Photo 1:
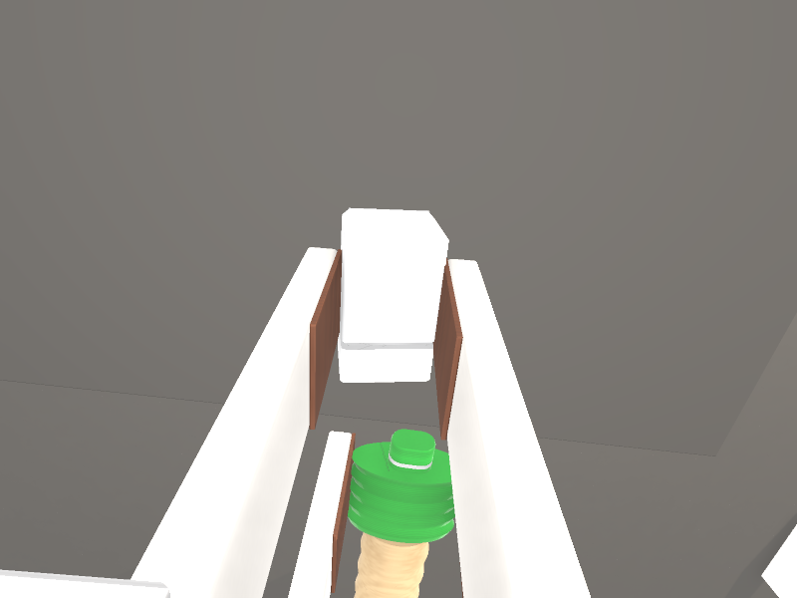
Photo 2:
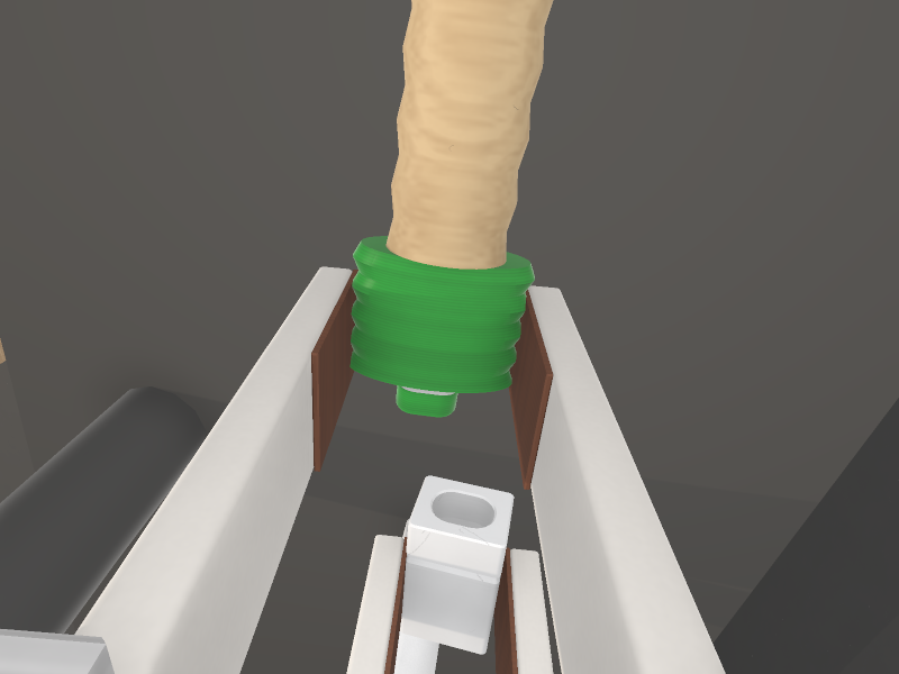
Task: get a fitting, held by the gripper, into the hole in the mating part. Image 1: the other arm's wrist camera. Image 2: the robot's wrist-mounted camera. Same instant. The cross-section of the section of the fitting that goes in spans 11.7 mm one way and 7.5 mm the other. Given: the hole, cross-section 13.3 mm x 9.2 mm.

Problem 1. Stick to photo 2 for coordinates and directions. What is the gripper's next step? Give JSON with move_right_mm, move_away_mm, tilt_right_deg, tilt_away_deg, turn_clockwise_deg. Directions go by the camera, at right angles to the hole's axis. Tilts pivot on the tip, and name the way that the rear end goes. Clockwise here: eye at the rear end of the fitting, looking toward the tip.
{"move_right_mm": 10.0, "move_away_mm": -1.1, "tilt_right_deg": -2, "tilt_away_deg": 0, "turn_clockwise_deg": 11}

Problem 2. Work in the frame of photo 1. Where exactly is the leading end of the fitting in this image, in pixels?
(413, 439)

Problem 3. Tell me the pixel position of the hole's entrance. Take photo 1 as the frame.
(381, 362)

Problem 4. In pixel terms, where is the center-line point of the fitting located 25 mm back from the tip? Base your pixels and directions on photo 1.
(401, 507)

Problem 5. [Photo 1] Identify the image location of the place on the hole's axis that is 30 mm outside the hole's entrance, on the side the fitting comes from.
(373, 457)

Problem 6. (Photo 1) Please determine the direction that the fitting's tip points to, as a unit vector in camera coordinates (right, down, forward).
[0.12, -0.89, -0.44]

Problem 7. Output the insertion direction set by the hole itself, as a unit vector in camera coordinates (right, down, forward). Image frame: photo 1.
[0.08, -0.89, -0.45]

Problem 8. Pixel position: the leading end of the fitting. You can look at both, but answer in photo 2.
(425, 404)

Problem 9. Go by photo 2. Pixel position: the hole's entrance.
(463, 508)

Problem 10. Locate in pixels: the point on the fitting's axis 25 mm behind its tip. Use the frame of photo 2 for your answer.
(441, 286)

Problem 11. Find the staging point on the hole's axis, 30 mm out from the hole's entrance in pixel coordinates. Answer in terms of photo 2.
(480, 387)

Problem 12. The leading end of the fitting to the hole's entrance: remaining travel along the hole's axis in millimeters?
24.0 mm

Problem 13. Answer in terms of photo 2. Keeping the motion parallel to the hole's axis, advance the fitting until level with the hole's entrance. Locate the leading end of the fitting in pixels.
(417, 498)

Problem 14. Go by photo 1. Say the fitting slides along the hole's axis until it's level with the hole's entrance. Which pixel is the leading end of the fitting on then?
(423, 362)

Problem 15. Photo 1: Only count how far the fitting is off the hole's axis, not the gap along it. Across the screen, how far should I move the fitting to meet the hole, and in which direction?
9.9 mm to the left

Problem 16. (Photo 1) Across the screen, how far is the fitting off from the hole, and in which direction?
9.9 mm to the right

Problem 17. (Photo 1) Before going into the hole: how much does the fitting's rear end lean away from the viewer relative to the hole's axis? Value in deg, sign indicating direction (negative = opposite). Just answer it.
0
